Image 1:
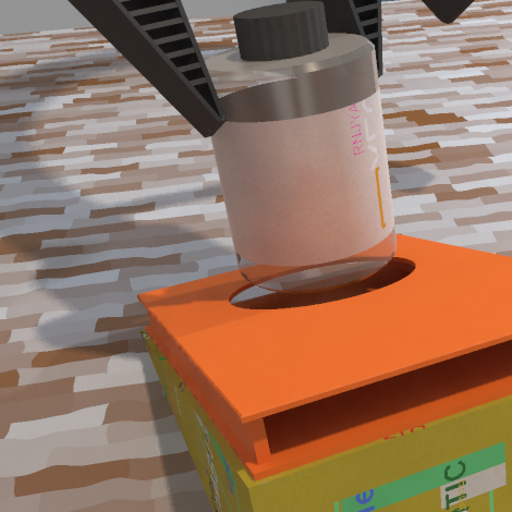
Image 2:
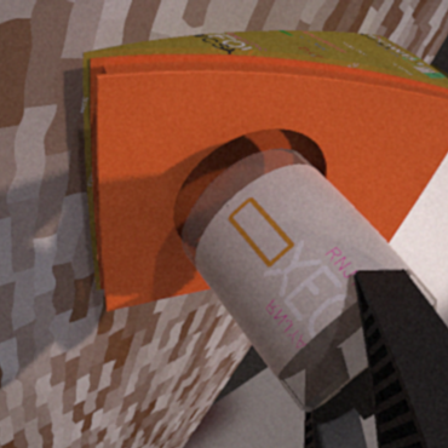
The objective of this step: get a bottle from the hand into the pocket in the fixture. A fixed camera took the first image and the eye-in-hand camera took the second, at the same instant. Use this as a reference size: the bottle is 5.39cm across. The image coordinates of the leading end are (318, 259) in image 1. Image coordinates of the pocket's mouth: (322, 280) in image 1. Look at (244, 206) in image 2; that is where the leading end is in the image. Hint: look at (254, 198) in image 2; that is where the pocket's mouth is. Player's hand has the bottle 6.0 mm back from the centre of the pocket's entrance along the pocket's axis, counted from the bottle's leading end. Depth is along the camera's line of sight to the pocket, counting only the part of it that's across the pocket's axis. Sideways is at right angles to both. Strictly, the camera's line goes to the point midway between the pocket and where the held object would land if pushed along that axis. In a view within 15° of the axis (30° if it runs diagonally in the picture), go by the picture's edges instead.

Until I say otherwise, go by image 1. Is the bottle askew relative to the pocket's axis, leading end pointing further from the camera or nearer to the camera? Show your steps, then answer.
If it were straight, the bottle would be seen about 79° from end-on
It's seen about 66° from end-on
Its back end leans 79 - 66 = 13° nearer to the camera, so its leading end points further from the camera
Answer: Further
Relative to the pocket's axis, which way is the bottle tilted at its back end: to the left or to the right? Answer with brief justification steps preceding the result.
Leading end at (318, 259)
50 mm back along its center line: (295, 114)
If it were straight, that would be at (290, 110)
The difference has a component of 4.2 px to the right
At about 3.15 px/mm, that's 4.2 / 3.15 = 1.3 mm
Its back end leans asin(1.3 / 50) = 1° that way, so its leading end points to the left
Answer: Right
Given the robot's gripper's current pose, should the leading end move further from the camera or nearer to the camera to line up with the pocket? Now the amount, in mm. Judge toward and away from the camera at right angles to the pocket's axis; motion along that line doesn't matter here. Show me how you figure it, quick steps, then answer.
Image 1: leading end at (318, 259), pocket at (322, 280)
Image 2: leading end at (244, 206), pocket at (254, 198)
Let g be the gap along the axis, d the offset away from image 1's camera, and s the offset to the right in image 1
s ≈ 0.2 mm
In image 1 it looks 7.4 mm out along the axis: 0.98 g + 0.21 d = 7.4
In image 2 it looks 0.5 mm out along the axis: 0.77 g - 0.53 d - 0.37 s = 0.5
Solving: g = 5.9 mm, d = 7.5 mm
Answer: 7.5 mm nearer
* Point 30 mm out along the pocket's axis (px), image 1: (305, 191)
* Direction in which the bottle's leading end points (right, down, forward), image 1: [0.13, 0.88, 0.45]
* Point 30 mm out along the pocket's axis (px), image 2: (290, 257)
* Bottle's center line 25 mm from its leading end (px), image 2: (288, 256)
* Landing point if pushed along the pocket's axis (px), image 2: (238, 195)
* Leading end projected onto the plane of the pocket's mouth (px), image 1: (321, 276)
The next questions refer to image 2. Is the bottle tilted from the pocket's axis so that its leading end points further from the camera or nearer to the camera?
Nearer
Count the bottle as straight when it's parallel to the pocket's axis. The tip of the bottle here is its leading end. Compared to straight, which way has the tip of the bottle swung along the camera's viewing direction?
Toward the camera
